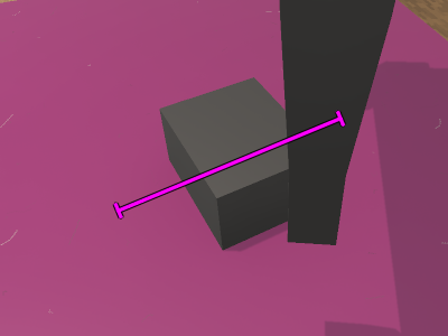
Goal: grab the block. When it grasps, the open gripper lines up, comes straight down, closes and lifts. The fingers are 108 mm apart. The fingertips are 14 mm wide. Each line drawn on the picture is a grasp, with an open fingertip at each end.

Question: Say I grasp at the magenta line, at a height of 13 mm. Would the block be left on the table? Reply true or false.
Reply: false
